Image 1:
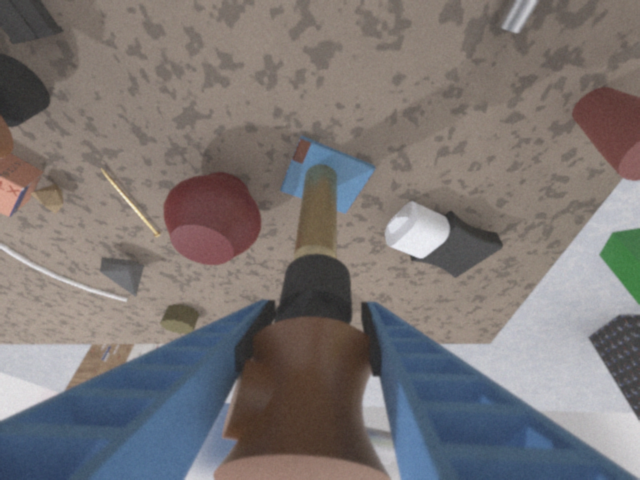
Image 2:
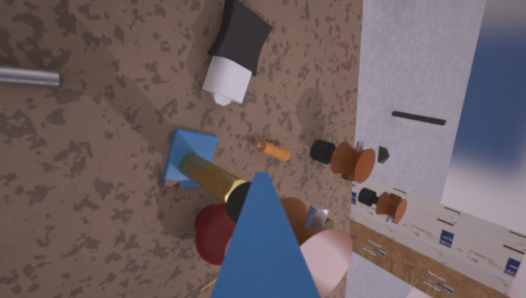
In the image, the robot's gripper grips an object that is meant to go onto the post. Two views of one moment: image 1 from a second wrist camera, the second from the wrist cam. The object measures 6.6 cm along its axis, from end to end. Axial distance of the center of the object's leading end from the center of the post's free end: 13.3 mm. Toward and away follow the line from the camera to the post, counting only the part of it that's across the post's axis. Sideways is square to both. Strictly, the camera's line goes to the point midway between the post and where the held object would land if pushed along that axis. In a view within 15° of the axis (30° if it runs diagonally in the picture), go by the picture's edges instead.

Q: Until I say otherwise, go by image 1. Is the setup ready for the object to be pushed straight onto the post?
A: No. Tilt the object's back end 10° further from the camera, pivoting on its leading end. Move the object 0.0017 m to the left and 0.0044 m further from the camera. Then guide it straight on.

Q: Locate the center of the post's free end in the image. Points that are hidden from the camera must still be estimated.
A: x=315, y=259

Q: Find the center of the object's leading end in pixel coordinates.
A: x=317, y=278

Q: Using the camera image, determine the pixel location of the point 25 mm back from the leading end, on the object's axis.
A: x=313, y=329

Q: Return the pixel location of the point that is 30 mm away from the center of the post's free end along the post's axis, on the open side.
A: x=310, y=320

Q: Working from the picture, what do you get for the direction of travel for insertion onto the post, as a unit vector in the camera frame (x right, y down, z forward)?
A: [0.05, -0.74, 0.67]

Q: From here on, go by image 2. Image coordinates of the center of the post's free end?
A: x=237, y=193

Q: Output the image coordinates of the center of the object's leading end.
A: x=245, y=201

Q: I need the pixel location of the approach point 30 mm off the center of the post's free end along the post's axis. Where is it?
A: x=268, y=212

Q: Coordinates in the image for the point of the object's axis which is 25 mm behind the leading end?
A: x=267, y=221

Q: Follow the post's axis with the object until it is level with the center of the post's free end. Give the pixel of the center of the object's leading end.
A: x=232, y=193

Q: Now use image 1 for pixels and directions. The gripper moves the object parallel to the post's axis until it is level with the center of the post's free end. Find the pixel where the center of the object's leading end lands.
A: x=319, y=253
